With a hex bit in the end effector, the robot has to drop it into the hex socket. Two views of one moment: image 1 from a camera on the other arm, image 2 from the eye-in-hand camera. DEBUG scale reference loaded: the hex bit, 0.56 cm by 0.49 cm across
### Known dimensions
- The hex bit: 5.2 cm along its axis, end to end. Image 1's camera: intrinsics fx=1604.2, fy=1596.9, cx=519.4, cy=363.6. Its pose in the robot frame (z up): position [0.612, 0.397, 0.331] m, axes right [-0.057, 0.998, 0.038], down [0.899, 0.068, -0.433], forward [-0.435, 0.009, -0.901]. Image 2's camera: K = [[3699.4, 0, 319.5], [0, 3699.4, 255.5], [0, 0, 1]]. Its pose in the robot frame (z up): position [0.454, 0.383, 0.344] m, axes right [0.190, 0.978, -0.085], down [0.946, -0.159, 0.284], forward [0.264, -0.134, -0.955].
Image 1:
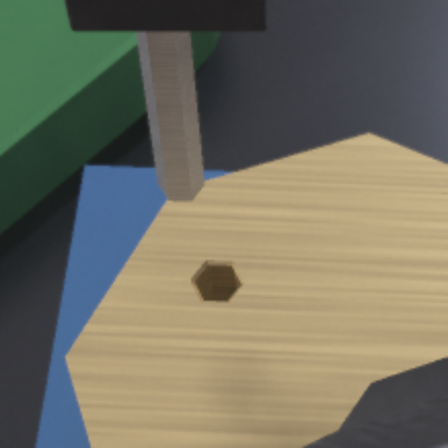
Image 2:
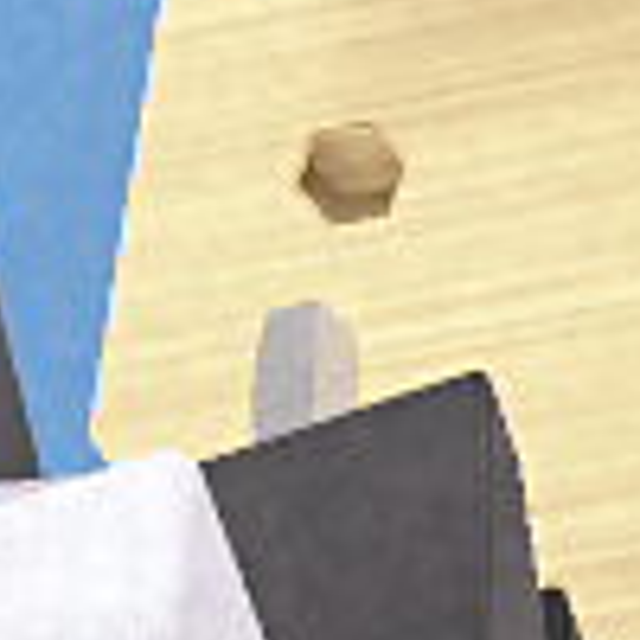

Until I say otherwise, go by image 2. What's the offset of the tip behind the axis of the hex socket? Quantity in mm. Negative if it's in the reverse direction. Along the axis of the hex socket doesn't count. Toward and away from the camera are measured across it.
+2
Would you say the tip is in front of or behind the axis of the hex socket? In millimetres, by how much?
2 mm behind
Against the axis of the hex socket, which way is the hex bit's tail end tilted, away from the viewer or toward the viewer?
toward
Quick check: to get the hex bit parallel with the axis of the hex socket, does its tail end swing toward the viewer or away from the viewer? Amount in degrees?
3° away
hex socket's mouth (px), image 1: [217, 281]
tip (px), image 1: [181, 185]
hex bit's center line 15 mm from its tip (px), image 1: [173, 115]
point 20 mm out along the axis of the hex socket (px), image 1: [196, 206]
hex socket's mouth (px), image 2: [350, 178]
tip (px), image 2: [304, 347]
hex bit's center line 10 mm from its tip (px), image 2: [302, 402]
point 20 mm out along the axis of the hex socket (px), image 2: [322, 276]
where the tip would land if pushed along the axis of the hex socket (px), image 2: [345, 205]
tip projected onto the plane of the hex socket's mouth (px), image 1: [211, 290]
